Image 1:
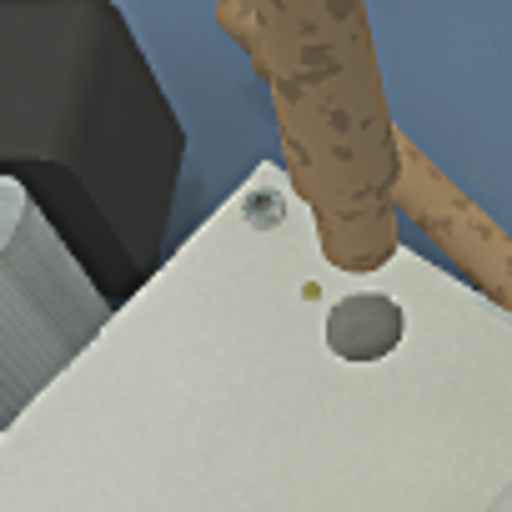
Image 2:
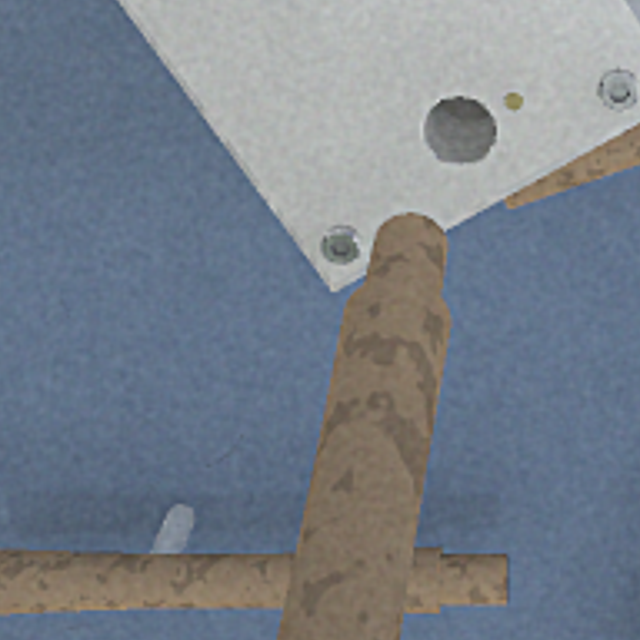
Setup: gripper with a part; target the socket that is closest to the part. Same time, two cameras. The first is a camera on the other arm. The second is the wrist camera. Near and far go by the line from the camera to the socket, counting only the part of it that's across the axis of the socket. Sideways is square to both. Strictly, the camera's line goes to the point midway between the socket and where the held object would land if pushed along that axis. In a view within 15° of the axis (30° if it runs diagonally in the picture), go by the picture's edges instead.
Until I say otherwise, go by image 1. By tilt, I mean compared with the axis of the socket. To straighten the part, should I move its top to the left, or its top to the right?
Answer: Top to the left
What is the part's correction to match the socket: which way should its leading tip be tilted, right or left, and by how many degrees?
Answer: Right, 6 degrees
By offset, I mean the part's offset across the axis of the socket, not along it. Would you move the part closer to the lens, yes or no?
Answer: No
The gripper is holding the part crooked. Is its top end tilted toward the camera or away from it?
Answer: away
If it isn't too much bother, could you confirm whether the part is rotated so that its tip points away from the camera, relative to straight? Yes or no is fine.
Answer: No
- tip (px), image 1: [360, 242]
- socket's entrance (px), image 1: [364, 326]
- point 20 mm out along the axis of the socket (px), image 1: [318, 220]
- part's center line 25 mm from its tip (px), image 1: [320, 56]
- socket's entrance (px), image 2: [459, 131]
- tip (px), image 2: [411, 242]
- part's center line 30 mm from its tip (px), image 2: [363, 505]
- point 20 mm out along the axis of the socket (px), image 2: [437, 226]
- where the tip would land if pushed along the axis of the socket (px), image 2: [435, 153]
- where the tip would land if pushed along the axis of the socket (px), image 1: [398, 338]
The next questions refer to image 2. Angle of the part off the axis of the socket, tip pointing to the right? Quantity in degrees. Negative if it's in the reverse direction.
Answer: -3
